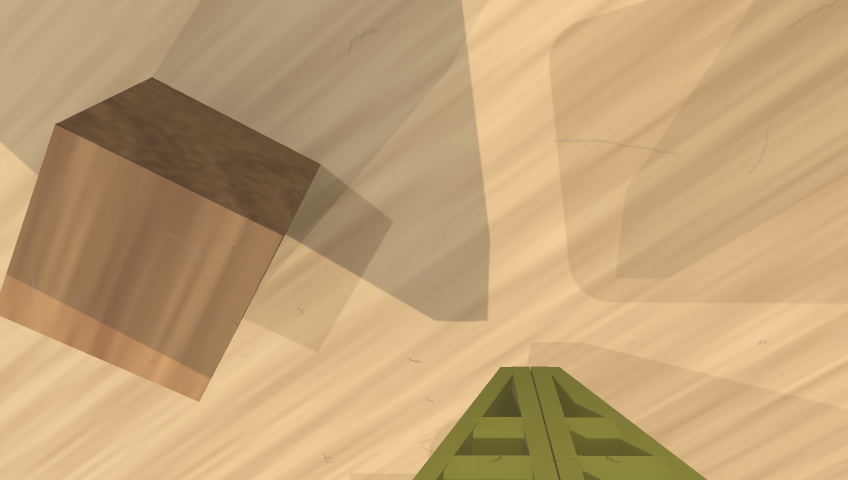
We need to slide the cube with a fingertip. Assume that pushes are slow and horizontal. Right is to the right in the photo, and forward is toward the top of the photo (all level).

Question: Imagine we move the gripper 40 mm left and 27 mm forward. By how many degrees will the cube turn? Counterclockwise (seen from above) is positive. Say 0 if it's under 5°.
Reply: 30

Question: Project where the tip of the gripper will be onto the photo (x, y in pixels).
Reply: [208, 217]
